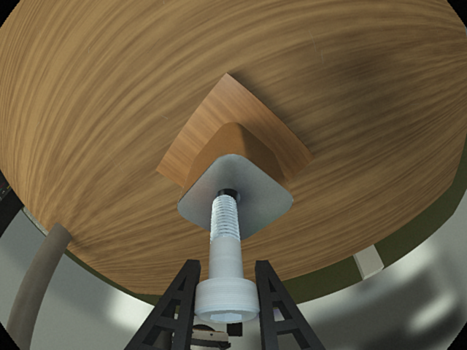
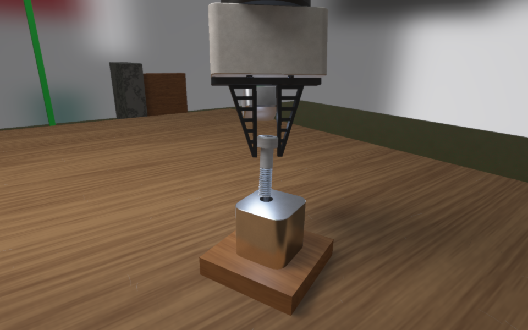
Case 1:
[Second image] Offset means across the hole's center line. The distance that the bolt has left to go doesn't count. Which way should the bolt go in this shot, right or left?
It should go right.
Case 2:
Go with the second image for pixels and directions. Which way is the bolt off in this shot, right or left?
It's off to the left.
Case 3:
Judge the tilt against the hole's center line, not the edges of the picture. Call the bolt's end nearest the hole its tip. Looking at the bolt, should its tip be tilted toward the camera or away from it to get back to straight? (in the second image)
away
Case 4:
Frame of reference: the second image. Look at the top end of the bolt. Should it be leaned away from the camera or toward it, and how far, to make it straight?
Toward the camera, 7 degrees
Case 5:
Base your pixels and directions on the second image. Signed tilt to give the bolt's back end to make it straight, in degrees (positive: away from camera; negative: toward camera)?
-7°
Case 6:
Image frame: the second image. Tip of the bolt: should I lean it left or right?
Right.
